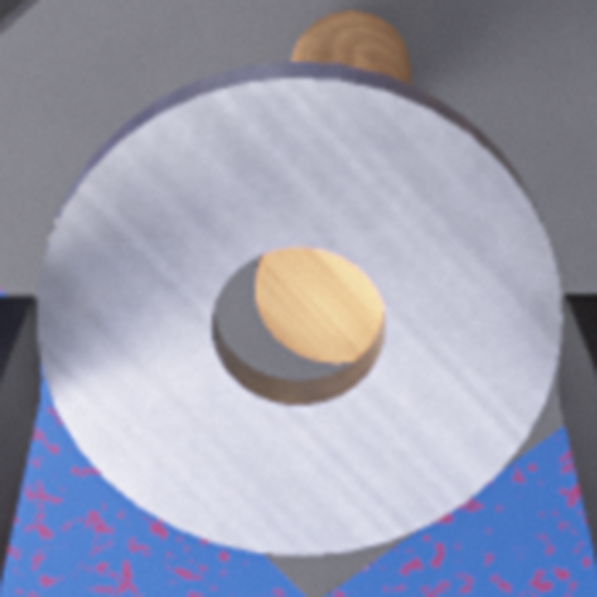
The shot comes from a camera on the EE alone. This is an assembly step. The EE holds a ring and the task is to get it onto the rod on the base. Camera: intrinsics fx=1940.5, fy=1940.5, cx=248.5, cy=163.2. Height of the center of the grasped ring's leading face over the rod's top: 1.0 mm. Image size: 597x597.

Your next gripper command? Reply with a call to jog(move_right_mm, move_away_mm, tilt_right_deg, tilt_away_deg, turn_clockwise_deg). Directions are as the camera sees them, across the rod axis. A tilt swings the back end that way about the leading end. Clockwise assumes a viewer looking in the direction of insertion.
jog(2.6, -0.9, -3, 0, 0)
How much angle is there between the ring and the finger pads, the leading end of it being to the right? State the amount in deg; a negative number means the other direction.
0
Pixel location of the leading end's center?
[298, 303]
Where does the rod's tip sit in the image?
[335, 290]
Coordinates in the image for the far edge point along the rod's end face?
[328, 362]
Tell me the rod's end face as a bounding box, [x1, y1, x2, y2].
[255, 216, 415, 362]
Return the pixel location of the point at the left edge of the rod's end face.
[255, 283]
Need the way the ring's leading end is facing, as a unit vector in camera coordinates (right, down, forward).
[0.02, -0.35, 0.94]
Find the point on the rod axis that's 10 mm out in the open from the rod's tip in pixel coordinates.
[331, 350]
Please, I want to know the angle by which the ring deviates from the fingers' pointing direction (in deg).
0°
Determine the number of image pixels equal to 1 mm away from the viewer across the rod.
12.3
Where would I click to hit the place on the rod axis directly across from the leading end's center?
[334, 296]
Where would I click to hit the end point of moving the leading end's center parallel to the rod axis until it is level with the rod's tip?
[299, 297]
